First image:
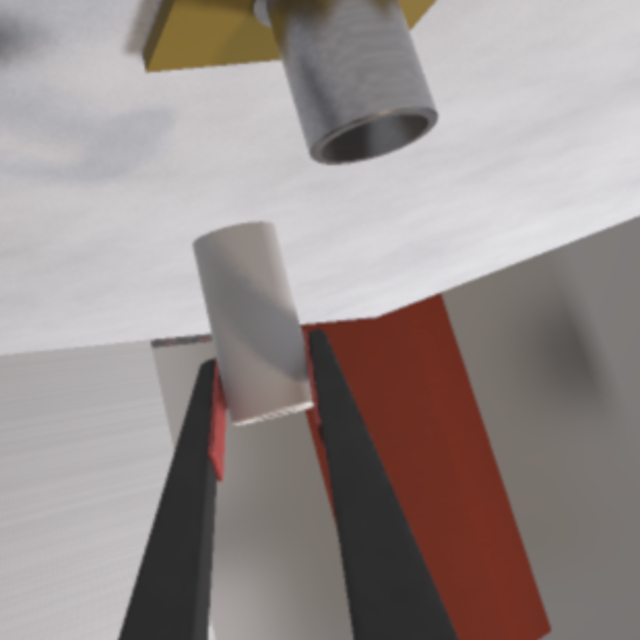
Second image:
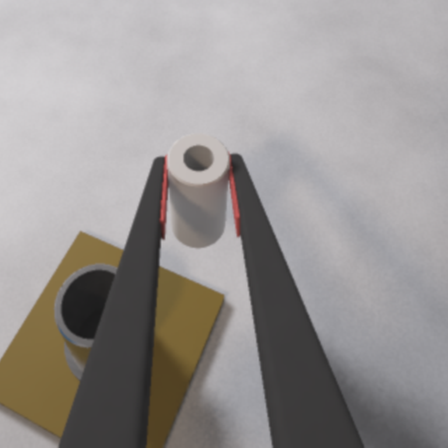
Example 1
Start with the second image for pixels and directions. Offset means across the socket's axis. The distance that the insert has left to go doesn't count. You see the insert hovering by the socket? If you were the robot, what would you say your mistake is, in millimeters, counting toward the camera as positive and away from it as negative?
-13.8 mm
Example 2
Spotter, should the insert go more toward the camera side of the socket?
Yes
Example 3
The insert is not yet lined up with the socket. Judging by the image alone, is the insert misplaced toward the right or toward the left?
Toward the right
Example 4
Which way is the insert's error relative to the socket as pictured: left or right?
Right
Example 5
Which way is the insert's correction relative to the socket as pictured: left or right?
Left
